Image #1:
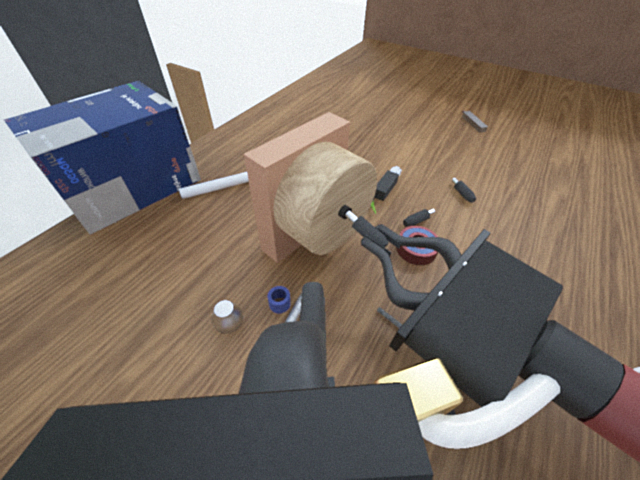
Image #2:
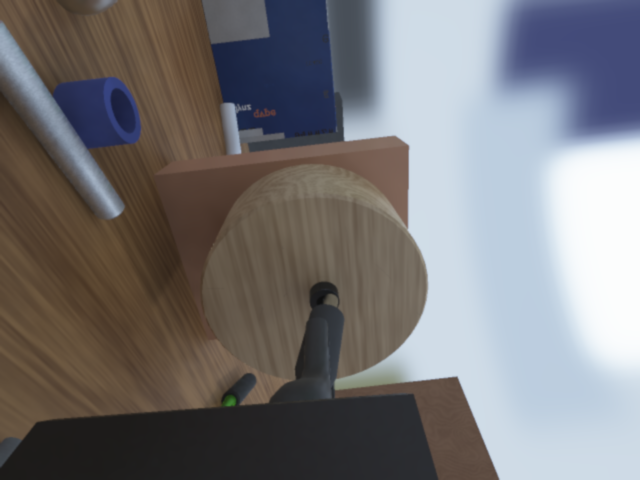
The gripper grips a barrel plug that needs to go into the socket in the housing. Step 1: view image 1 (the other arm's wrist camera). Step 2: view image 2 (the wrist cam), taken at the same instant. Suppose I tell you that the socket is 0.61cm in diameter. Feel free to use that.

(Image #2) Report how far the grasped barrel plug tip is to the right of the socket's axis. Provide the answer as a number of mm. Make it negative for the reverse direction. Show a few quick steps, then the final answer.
Tip at x=331, y=298, socket at x=324, y=302
Gap along the axis ≈ 0.5 mm
Pushed straight in, it lands at x=330, y=297
Its miss has a component of 6.7 px to the right
Scale that way ≈ 2.71 px/mm
Offset = 6.7 / 2.71 = 2.5 mm
Final answer: 2.5

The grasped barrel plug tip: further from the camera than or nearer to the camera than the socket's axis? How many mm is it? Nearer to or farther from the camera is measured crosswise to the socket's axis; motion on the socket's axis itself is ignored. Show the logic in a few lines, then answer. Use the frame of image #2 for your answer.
Image #2: tip at x=331, y=298, socket at x=324, y=302
Image #1: tip at x=346, y=212, socket at x=347, y=213
Let g be the gap along the axis, d the offset away from image #2's camera, and s the offset to the right in image #2
s ≈ 2.5 mm
In image #2 it looks -1.0 mm out along the axis: 0.6 g + 0.8 d - 0.01 s = -1.0
In image #1 it looks -0.8 mm out along the axis: 0.9 g + 0.28 d - 0.32 s = -0.8
Solving: g = 0.5 mm, d = -1.6 mm
Final answer: Nearer, 1.6 mm

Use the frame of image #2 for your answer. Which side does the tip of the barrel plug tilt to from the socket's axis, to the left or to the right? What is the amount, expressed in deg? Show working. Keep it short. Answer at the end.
Tip at x=331, y=298
10 mm back along its center line: x=327, y=316
If it were straight, that would be at x=333, y=316
The difference has a component of 5.9 px to the left
At about 2.93 px/mm, that's 5.9 / 2.93 = 2.0 mm
Its rear end leans asin(2.0 / 10) = 12° that way, so its tip points to the right
Final answer: Right, 12°
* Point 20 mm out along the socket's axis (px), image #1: x=366, y=226
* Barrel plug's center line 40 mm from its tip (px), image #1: x=384, y=245
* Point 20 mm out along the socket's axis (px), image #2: x=328, y=340
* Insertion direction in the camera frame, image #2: [-0.05, -0.45, 0.89]
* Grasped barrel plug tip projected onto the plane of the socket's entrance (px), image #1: x=346, y=212

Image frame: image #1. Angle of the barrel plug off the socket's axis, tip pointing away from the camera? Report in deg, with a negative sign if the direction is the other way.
-8

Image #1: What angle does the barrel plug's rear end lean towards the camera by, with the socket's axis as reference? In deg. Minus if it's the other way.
-8

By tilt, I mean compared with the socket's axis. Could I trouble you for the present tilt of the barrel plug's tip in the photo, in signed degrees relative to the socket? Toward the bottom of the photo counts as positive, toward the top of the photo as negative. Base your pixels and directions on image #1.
-8°

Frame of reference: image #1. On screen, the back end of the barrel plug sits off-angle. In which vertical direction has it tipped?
Down
